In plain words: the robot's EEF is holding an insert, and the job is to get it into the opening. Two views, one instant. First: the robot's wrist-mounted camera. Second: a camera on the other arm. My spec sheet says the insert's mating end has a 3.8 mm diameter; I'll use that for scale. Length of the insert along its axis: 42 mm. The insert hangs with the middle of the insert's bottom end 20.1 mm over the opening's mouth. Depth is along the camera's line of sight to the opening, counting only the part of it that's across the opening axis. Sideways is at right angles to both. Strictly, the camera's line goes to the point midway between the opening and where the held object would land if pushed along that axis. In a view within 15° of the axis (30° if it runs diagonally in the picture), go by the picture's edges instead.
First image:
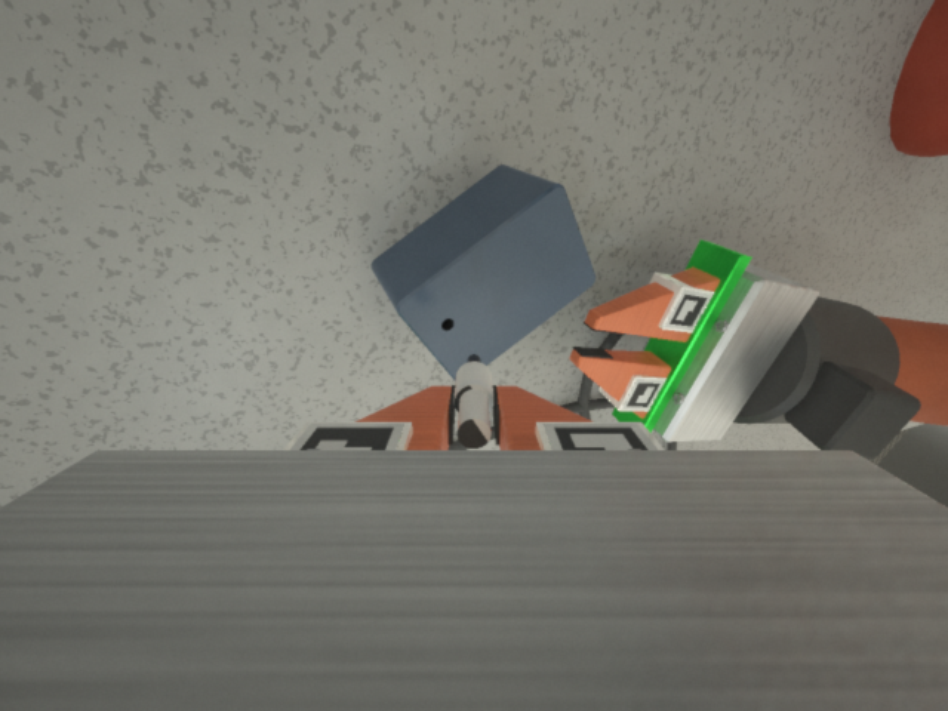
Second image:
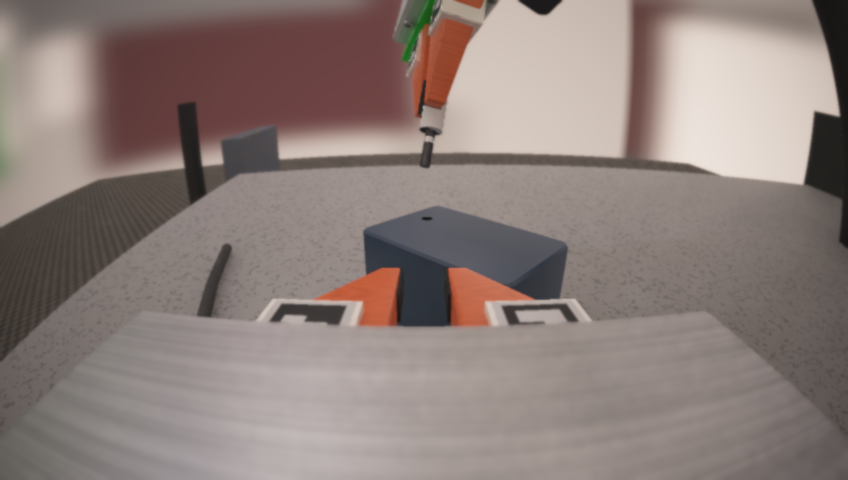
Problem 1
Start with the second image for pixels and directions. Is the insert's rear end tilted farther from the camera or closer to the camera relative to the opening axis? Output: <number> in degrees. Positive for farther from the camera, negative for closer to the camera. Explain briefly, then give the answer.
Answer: If it were straight, the insert would be seen about 79° from end-on
It's seen about 105° from end-on
Its rear end leans 105 - 79 = 26° farther from the camera, so its tip points closer to the camera
=> 26
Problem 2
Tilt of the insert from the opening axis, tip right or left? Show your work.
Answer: Tip at [424, 166]
20 mm back along its center line: [433, 117]
If it were straight, that would be at [424, 112]
The difference has a component of 8.8 px right
At about 2.74 px/mm, that's 8.8 / 2.74 = 3.2 mm
Its rear end leans asin(3.2 / 20) = 9° that way, so its tip points left
=> left
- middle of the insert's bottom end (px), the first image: [473, 360]
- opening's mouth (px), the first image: [447, 324]
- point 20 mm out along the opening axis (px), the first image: [473, 357]
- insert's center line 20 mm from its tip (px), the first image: [473, 387]
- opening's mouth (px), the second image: [427, 218]
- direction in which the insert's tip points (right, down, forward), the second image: [-0.16, 0.98, -0.08]
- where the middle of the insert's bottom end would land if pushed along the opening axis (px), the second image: [424, 219]
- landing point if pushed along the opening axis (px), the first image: [448, 327]
